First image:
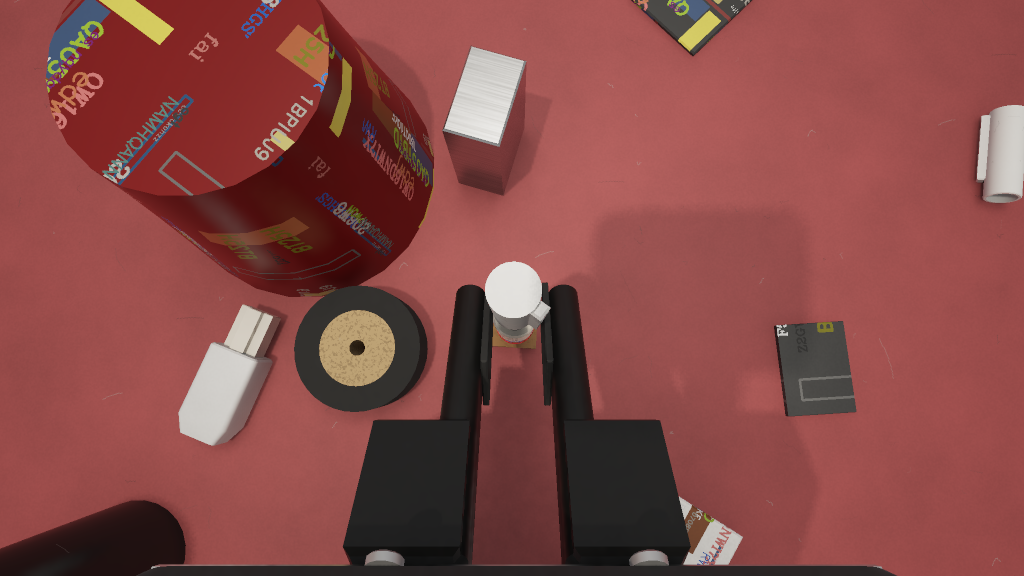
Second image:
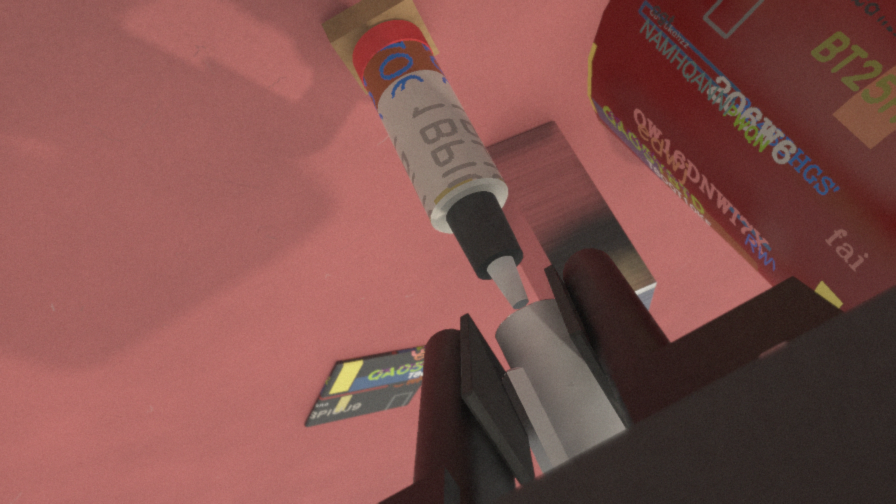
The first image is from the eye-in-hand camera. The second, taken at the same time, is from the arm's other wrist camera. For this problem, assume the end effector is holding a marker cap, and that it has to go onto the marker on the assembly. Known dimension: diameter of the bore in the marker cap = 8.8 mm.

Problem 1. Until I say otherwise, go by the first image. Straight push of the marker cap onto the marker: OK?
Yes. It's lined up and straight, so push it straight on.
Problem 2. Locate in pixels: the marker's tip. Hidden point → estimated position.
(514,309)
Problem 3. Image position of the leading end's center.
(514,308)
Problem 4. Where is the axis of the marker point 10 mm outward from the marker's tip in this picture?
(514,305)
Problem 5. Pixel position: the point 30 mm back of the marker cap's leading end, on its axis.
(513,292)
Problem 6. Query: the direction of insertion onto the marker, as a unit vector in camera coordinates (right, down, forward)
[0.00, 0.14, 0.99]
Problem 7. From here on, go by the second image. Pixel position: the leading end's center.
(529,319)
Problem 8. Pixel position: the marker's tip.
(520,304)
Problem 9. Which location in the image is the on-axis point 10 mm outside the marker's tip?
(552,364)
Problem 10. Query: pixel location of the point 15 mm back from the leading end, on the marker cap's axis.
(578,414)
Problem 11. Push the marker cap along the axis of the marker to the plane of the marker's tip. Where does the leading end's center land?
(521,304)
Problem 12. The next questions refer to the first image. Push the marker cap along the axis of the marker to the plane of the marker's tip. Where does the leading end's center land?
(514,309)
